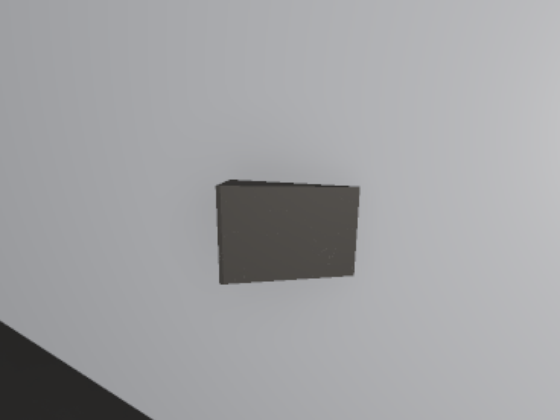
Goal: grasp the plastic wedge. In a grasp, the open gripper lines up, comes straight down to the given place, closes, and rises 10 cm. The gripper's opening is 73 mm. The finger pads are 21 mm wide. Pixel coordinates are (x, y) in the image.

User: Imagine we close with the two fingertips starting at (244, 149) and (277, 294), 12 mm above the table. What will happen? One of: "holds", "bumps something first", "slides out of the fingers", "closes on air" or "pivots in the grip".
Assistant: holds
